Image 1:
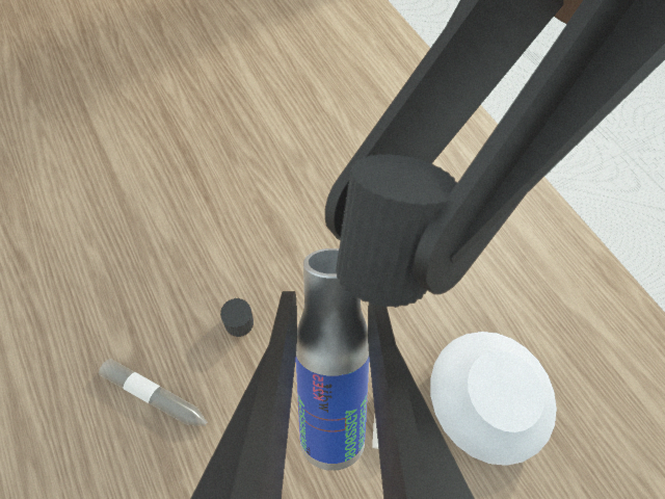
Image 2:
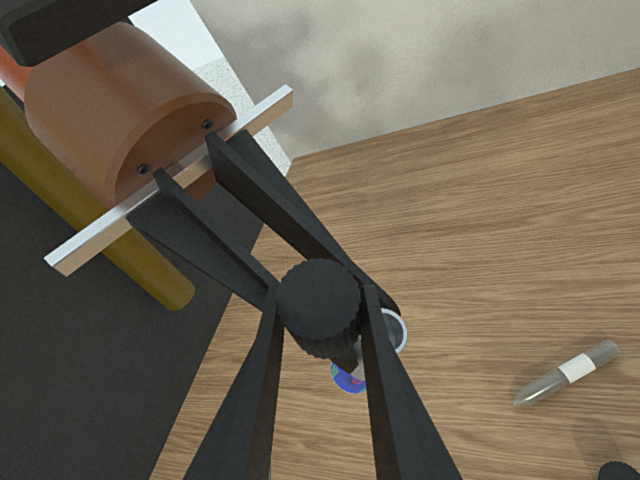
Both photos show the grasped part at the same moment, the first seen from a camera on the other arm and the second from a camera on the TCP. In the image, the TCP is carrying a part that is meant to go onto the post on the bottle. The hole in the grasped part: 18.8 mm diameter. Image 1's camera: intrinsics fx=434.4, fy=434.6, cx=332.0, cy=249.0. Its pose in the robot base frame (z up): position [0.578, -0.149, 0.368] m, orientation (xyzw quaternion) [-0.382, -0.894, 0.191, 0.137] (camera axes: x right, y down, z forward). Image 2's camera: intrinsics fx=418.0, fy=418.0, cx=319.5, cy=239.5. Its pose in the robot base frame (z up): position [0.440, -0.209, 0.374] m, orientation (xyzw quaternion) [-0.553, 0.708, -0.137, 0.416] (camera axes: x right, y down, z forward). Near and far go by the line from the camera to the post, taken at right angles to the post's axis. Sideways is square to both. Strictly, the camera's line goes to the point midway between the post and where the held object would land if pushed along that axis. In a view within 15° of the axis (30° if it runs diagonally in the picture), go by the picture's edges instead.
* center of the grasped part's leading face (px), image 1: (381,275)
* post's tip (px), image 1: (332,261)
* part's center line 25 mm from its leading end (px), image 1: (401,191)
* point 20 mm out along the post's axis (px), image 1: (332,199)
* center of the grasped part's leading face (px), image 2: (326,323)
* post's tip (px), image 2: (383,332)
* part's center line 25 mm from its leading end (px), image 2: (318,301)
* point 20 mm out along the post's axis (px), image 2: (396,316)
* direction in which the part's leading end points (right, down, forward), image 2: [0.11, 0.44, 0.89]
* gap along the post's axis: 5 mm
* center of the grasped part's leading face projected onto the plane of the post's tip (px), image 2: (325,327)
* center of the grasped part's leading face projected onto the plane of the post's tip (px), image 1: (380,291)
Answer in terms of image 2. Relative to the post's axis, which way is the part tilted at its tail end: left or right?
left
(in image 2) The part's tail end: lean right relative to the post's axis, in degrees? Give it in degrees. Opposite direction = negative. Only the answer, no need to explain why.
-9
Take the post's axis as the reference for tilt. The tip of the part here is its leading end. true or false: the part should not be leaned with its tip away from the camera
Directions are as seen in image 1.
true
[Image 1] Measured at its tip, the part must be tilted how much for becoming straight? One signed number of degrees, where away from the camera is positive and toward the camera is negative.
-7°
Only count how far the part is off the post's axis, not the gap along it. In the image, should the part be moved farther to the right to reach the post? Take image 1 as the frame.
No
